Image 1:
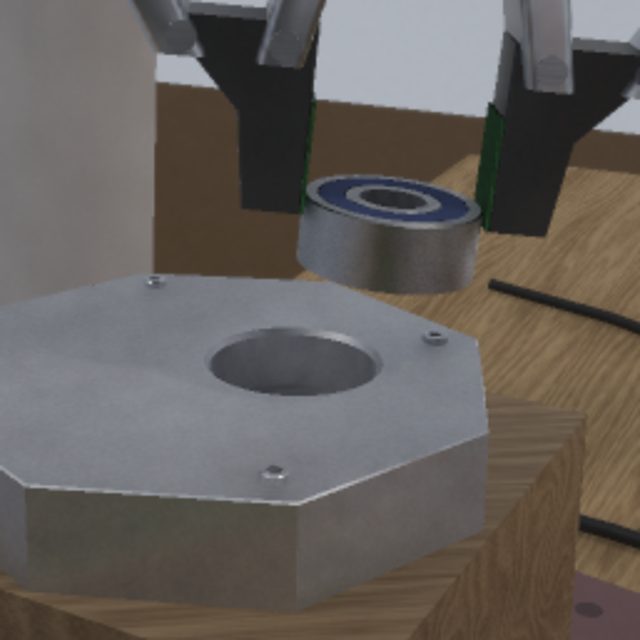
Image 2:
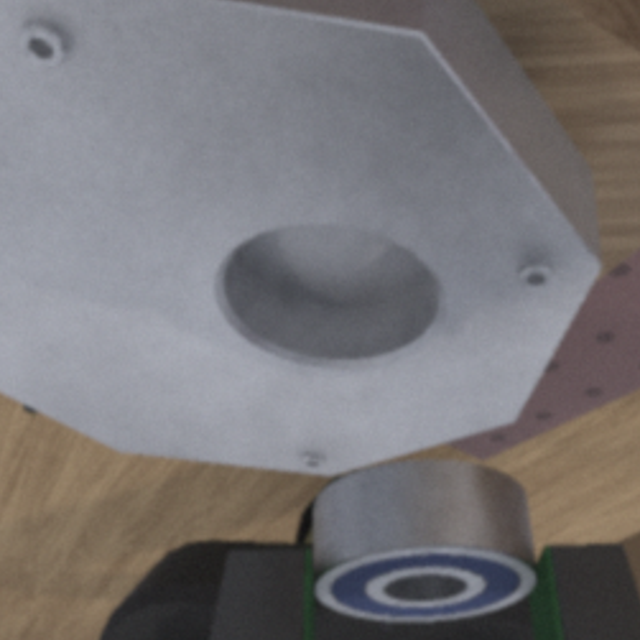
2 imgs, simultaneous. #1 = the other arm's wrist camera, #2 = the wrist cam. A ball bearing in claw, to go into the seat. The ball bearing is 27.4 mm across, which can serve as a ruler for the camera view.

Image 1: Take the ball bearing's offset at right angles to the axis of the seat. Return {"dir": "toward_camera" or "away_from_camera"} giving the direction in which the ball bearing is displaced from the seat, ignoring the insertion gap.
{"dir": "toward_camera"}

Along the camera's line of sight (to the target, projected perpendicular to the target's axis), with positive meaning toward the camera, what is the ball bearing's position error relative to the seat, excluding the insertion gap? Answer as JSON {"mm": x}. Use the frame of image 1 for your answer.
{"mm": 13}

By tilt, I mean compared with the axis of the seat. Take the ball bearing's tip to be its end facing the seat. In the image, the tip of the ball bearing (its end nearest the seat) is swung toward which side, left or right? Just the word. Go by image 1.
left

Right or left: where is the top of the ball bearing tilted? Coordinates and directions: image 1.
right

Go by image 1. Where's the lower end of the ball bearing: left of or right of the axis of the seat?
Right

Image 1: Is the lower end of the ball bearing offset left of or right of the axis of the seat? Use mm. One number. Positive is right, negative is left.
14

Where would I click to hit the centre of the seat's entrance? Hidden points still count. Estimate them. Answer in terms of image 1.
(293, 359)

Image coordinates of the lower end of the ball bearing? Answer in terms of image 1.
(384, 264)

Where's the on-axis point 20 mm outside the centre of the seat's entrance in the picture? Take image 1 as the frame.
(295, 246)

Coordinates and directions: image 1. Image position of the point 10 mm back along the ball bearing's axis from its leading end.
(392, 202)

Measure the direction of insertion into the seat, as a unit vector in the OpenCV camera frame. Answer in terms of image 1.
[0.00, 0.96, 0.27]

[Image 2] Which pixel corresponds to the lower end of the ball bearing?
(420, 508)

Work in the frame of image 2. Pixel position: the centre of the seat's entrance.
(330, 305)

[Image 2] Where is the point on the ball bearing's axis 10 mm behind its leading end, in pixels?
(425, 583)

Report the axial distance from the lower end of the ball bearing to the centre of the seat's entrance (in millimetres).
22 mm

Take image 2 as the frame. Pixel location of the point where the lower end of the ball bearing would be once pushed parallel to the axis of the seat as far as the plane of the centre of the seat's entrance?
(425, 369)

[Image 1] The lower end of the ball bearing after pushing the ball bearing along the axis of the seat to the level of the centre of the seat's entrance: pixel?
(379, 393)

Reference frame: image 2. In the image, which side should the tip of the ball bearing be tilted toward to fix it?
Right

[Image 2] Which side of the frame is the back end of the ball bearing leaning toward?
Right
